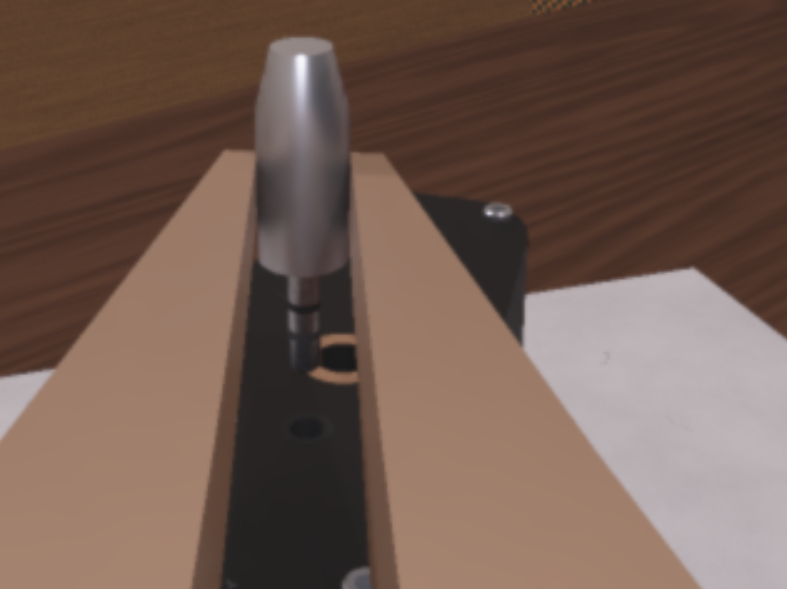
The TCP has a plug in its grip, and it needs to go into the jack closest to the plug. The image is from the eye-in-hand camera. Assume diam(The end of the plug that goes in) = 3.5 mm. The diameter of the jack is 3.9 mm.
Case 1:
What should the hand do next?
It's lined up and straight, so slide it straight in.

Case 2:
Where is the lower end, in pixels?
[305, 367]

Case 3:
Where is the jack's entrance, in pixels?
[307, 428]

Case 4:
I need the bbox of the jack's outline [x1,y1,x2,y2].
[290, 418, 324, 438]

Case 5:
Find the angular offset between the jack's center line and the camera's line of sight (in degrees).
55 deg

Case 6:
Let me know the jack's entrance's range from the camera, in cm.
14.5 cm

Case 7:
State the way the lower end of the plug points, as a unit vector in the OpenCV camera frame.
[0.01, 0.96, 0.28]

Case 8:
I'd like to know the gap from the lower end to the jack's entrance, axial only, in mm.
8.0 mm

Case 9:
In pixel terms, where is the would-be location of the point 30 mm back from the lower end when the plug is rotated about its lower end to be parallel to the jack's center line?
[302, 117]

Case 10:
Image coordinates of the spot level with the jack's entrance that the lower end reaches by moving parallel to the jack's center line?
[305, 428]
